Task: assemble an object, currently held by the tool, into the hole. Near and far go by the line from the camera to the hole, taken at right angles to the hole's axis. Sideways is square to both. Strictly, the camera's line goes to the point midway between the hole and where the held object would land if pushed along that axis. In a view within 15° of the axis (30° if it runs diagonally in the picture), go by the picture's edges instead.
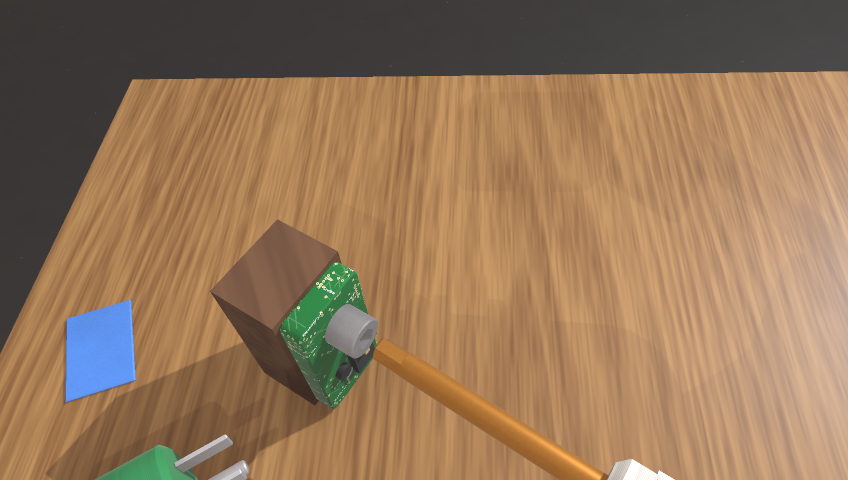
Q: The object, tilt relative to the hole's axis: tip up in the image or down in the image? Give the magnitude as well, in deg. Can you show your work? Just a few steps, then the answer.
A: Tip at [379, 347]
50 mm back along its center line: [524, 439]
If it were straight, that would be at [527, 434]
The difference has a component of 6.7 px down in the image
At about 3.72 px/mm, that's 6.7 / 3.72 = 1.8 mm
Its tail end leans asin(1.8 / 50) = 2° that way, so its tip points up in the image
=> Up, 2 deg
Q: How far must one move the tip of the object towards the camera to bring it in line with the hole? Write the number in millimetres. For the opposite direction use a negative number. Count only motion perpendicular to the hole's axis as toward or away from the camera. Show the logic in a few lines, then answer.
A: Tip at [379, 347], hole at [365, 339]
Gap along the axis ≈ 6.3 mm
Pushed straight in, it lands at [362, 338]
Its miss has a component of 3.2 px closer to the camera
Scale that way ≈ 1.18 px/mm
Offset = 3.2 / 1.18 = 2.7 mm
=> -2.7
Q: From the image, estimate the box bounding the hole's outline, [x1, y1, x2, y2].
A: [358, 328, 373, 349]
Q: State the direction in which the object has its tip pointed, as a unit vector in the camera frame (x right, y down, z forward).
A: [-0.82, -0.44, 0.37]
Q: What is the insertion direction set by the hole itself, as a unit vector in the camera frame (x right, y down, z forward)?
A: [-0.84, -0.41, 0.35]
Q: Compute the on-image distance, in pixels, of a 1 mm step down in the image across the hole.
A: 3.3
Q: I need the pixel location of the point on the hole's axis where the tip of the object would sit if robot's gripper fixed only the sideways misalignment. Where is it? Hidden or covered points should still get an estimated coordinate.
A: [382, 348]
